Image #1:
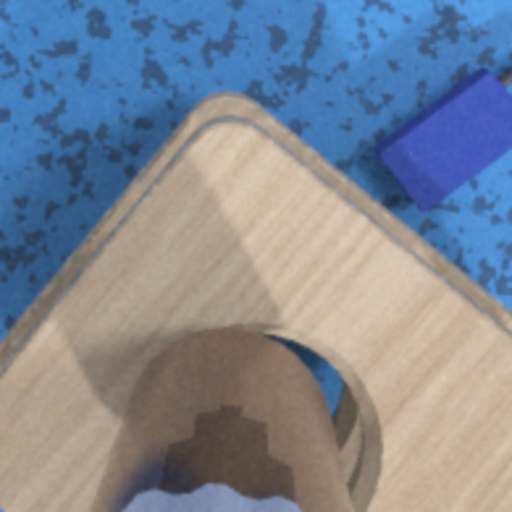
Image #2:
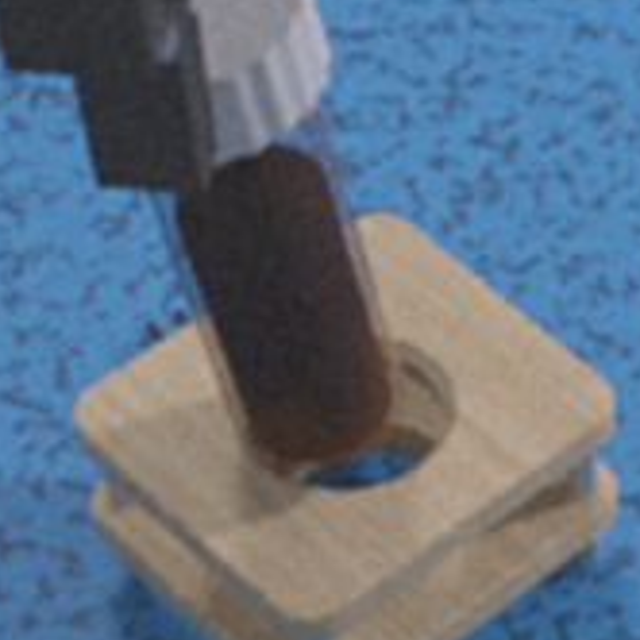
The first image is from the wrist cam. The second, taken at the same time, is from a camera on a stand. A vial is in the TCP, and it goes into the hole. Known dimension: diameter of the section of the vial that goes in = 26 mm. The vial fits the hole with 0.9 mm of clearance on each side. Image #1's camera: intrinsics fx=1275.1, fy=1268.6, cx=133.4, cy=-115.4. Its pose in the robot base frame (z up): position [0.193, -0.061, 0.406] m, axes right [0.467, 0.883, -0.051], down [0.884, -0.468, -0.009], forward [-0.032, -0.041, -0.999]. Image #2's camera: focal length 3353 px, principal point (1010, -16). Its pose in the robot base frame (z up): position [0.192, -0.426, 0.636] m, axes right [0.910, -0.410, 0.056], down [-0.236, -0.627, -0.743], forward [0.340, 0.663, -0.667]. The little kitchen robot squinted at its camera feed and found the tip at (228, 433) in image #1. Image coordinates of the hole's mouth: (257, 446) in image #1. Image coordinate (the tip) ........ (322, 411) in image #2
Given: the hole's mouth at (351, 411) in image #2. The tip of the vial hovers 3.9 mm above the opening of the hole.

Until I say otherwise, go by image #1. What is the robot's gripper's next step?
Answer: Swing the vial's tail end 7 degrees to the far side, pivoting on its tip. Shift the vial 3.6 mm right and 3.6 mm to the far side. Then slide it straight in.
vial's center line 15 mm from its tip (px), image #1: (226, 471)
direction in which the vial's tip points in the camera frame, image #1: [0.09, 0.14, 0.99]
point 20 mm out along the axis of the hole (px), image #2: (341, 322)
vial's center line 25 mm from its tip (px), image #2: (285, 302)
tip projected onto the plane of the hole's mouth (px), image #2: (324, 429)
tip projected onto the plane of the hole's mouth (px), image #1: (227, 420)
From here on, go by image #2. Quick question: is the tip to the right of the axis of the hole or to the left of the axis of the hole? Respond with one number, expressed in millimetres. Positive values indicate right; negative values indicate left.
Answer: -4.3
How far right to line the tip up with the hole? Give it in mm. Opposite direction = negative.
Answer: 4.3
